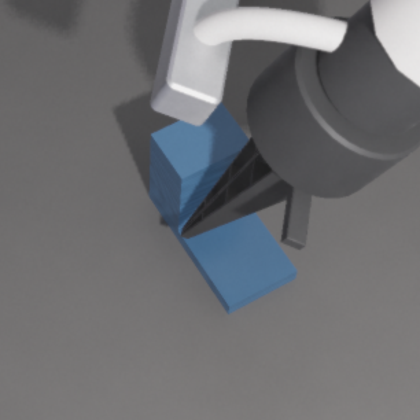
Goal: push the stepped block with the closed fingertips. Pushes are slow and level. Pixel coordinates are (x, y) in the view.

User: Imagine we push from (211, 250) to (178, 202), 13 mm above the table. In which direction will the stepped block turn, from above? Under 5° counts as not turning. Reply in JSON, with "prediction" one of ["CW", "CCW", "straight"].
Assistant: {"prediction": "CW"}

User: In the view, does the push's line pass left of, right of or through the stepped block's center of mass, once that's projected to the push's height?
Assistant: Left of it

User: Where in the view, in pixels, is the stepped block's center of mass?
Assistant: (206, 187)

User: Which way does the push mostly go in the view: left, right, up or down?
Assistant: up
